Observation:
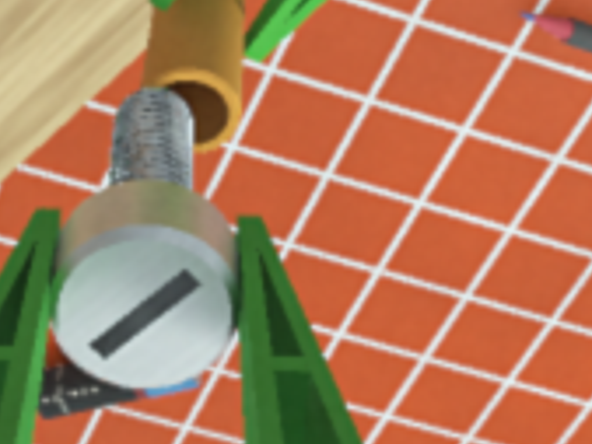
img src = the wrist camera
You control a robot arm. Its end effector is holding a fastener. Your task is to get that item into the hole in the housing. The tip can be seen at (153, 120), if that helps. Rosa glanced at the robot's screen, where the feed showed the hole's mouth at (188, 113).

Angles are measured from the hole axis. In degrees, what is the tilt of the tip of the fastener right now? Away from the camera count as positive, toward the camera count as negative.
+8°
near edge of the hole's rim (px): (193, 80)
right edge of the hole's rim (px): (229, 118)
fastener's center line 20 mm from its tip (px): (149, 211)
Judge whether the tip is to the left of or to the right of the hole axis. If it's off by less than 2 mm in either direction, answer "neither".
left
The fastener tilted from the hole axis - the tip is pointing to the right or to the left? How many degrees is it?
left, 3°
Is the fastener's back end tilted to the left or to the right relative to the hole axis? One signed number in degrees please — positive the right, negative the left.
+3
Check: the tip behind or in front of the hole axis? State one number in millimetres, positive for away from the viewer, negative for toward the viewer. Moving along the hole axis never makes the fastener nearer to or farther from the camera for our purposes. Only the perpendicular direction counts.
-0.6
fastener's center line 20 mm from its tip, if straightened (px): (137, 232)
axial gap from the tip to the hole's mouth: 3.1 mm
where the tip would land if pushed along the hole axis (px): (155, 105)
